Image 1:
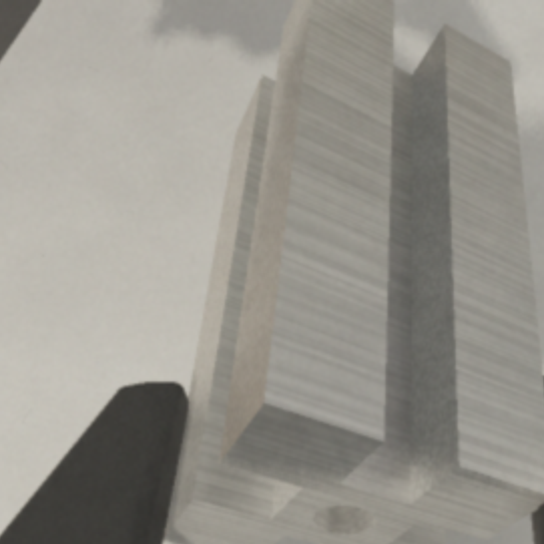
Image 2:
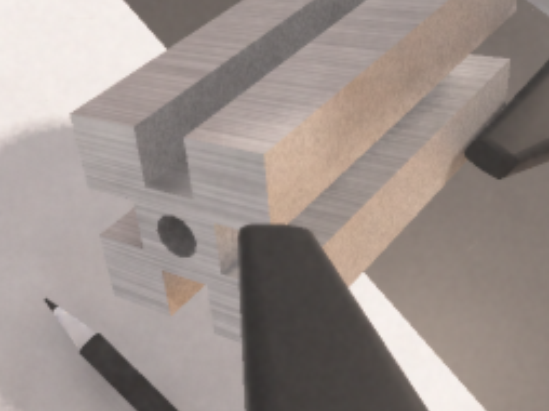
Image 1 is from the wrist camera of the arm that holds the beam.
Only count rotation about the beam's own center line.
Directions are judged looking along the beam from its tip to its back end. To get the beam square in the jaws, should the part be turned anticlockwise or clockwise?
clockwise
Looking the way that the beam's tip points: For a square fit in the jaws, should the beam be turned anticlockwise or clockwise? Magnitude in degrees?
anticlockwise, 32 degrees
